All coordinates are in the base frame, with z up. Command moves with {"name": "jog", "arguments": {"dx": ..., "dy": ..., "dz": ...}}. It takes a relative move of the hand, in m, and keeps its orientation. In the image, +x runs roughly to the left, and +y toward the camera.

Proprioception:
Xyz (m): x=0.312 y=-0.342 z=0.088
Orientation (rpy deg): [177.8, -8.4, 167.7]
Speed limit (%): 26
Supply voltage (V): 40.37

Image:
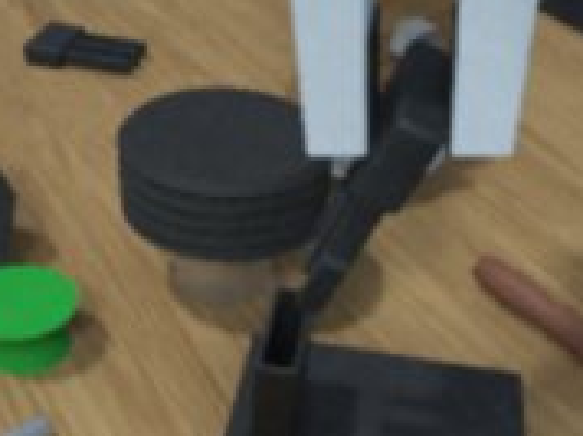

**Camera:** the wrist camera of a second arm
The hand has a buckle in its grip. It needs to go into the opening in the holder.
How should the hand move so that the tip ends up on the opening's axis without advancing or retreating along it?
{"name": "jog", "arguments": {"dx": 0.005, "dy": -0.003, "dz": 0.000}}
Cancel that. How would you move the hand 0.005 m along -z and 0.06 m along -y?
{"name": "jog", "arguments": {"dx": 0.000, "dy": -0.060, "dz": -0.005}}
